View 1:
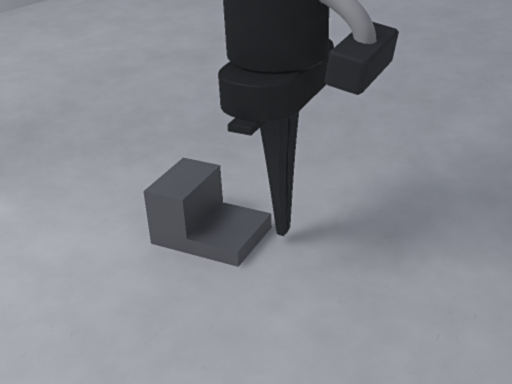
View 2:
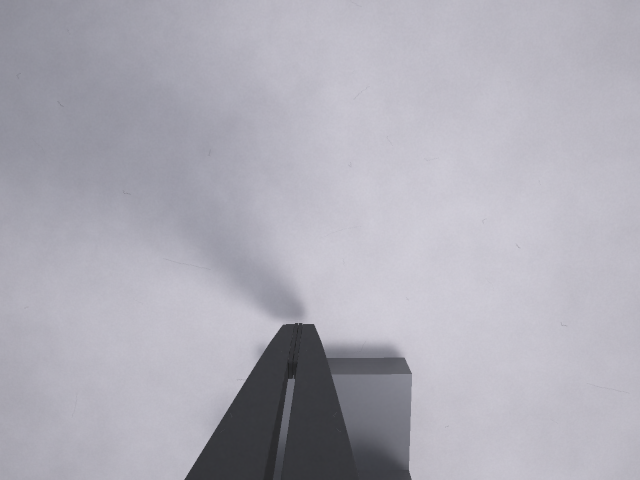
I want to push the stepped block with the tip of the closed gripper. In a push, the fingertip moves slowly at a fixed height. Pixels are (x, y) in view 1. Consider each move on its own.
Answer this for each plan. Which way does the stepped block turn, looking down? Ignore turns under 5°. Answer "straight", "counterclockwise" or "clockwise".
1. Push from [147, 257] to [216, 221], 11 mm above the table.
counterclockwise
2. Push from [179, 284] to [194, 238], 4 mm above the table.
straight
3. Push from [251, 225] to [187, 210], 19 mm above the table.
straight
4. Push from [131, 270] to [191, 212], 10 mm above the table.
clockwise
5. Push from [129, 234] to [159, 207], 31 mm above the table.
clockwise
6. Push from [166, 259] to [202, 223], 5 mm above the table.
straight
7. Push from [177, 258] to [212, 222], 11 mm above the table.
counterclockwise
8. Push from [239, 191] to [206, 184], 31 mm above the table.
counterclockwise
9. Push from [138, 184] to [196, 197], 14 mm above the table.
clockwise
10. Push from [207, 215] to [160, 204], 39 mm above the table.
clockwise
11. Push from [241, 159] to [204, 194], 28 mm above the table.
straight
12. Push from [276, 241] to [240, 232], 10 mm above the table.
straight
